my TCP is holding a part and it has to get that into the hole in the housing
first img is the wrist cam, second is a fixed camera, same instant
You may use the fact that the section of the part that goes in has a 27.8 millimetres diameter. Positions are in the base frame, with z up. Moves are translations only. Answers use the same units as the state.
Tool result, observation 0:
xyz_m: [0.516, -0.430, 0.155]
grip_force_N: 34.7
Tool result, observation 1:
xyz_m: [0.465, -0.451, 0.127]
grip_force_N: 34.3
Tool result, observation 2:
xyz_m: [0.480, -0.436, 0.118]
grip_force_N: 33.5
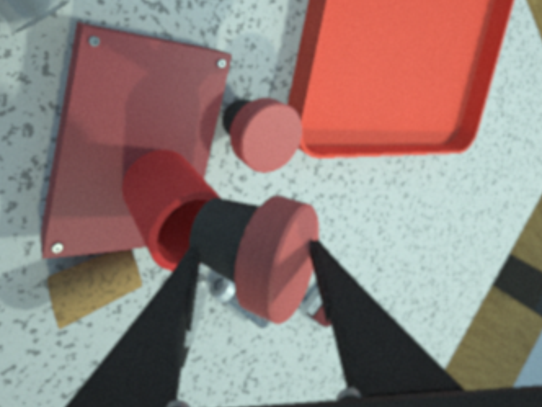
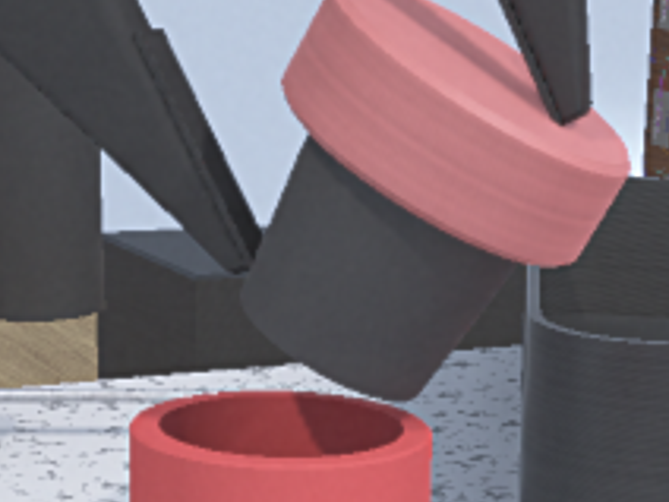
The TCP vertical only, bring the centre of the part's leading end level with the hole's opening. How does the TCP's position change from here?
[0.000, 0.000, -0.009]

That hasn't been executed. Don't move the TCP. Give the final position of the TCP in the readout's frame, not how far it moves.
[0.480, -0.436, 0.118]
